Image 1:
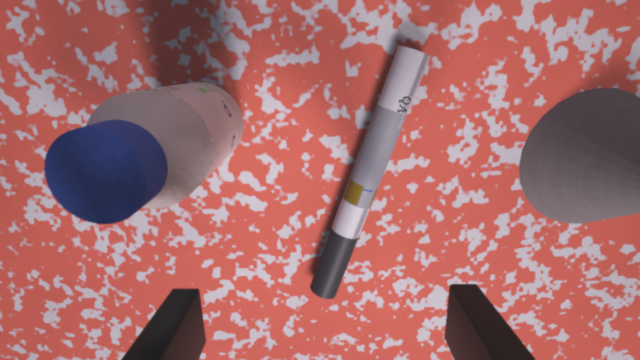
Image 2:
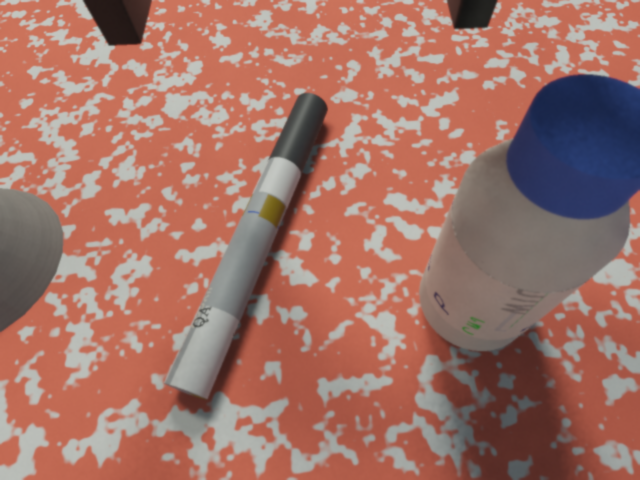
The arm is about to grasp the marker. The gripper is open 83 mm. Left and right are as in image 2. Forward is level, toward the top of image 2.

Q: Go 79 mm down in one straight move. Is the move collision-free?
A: Yes.
